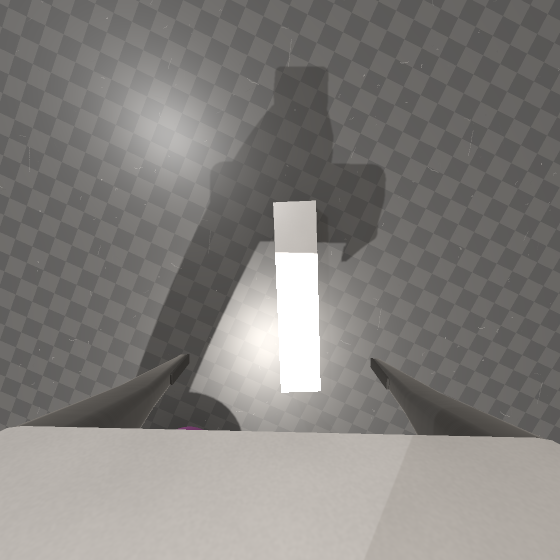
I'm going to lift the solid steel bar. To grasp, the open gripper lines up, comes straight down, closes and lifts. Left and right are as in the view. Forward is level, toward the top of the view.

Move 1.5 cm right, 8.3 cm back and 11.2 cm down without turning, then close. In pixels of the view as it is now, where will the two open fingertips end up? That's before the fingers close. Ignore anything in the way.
[248, 396] and [346, 399]

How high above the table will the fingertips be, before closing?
1.0 cm

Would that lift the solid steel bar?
No.

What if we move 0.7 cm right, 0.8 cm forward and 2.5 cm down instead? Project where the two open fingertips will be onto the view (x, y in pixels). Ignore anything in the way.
[214, 327] and [369, 331]

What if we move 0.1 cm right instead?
[191, 358] and [372, 362]
